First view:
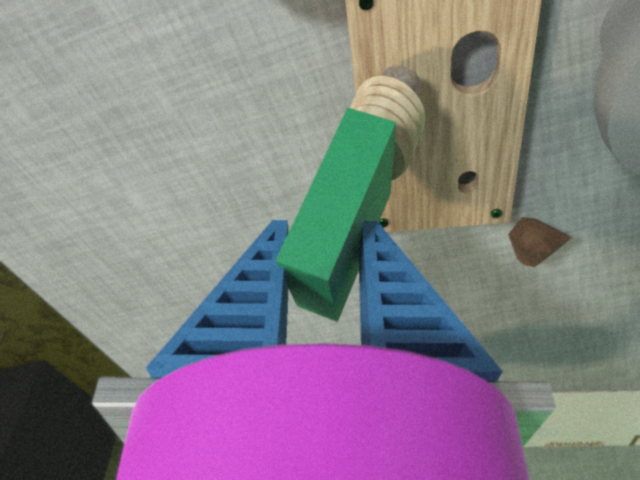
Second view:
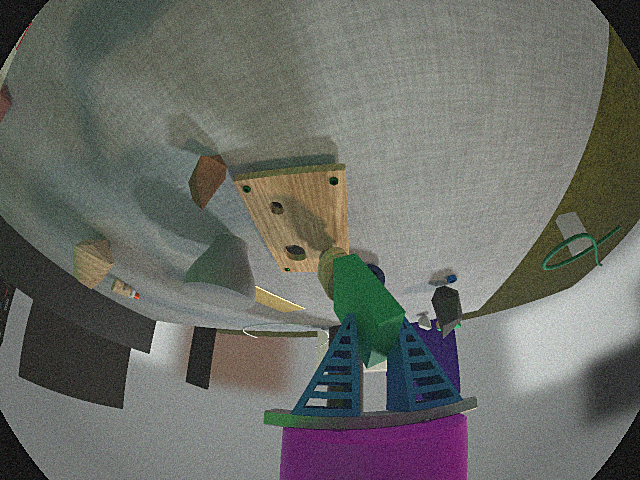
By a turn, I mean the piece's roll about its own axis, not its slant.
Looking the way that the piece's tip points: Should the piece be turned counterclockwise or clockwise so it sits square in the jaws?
Clockwise
